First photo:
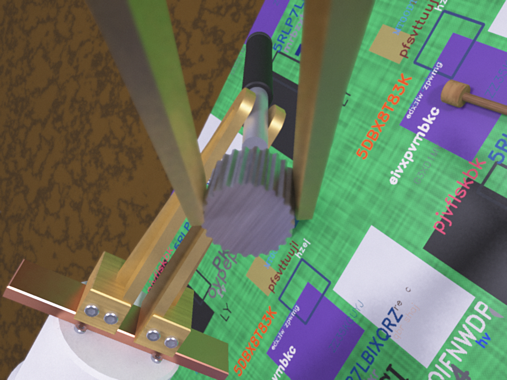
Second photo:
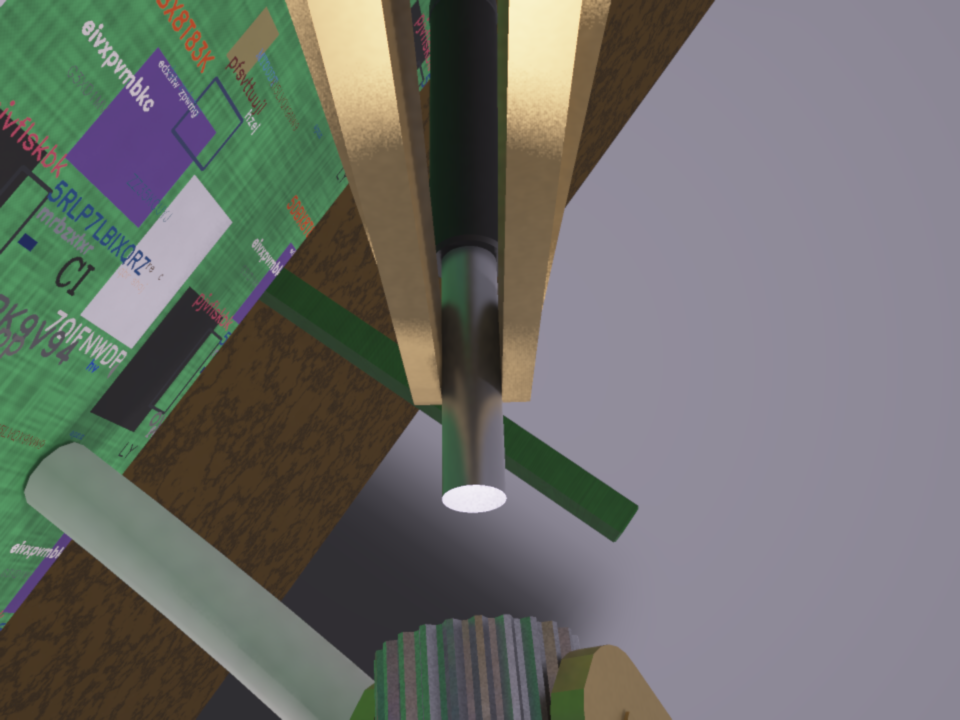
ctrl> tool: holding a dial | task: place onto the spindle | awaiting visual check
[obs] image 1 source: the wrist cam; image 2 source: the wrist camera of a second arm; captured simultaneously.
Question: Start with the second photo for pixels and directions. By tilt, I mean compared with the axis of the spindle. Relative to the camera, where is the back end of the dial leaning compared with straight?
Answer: Toward the camera

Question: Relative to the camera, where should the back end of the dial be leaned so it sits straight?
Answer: Away from the camera

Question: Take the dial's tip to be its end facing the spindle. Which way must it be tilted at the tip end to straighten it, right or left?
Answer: right
